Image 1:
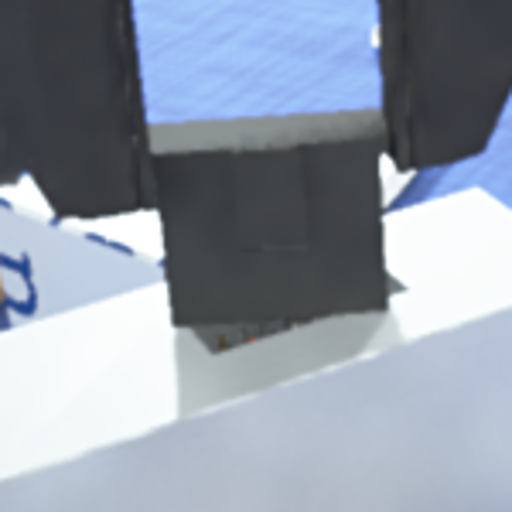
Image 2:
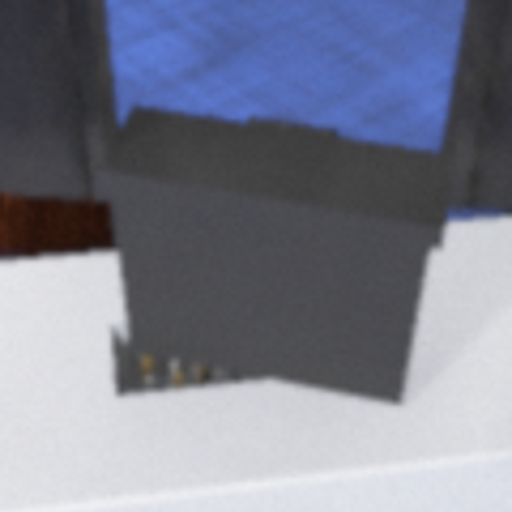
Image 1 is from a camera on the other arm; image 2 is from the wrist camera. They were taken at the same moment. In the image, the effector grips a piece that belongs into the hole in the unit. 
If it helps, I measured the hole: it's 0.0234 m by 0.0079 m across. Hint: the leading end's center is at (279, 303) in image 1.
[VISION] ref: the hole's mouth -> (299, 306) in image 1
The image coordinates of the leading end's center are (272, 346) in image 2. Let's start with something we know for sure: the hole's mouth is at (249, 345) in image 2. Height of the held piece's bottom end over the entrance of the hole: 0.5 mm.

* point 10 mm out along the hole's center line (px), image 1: (290, 224)
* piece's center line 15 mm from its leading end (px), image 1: (269, 177)
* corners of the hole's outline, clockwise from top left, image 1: (184, 322), (378, 261), (411, 290), (212, 355)
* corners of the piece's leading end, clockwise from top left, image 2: (156, 290), (412, 339), (401, 408), (129, 353)
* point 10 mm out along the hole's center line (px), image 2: (253, 263)
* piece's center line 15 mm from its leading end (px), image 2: (276, 217)
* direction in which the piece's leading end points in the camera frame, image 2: [0.00, 0.73, 0.69]
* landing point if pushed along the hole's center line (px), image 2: (271, 350)
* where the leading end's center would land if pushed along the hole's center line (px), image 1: (280, 308)
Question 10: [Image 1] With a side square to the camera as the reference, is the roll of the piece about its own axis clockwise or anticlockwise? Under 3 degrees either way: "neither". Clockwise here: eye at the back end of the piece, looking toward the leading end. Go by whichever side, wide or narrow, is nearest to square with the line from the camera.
neither
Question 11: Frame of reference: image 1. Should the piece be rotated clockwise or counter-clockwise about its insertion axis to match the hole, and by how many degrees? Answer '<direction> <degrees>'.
counter-clockwise 23
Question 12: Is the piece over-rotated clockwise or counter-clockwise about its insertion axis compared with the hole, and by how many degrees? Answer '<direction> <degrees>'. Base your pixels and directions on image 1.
clockwise 23
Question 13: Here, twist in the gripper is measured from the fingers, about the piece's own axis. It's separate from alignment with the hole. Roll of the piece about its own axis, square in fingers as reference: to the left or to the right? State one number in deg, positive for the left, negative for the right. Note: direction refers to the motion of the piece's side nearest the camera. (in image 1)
11
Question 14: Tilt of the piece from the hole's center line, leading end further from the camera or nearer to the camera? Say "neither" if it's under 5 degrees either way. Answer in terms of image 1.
neither
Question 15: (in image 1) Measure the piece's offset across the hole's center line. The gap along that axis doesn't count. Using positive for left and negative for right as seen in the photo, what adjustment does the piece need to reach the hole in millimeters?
-2.0 mm
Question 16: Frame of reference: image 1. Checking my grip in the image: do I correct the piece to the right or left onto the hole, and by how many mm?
Right, 2.0 mm
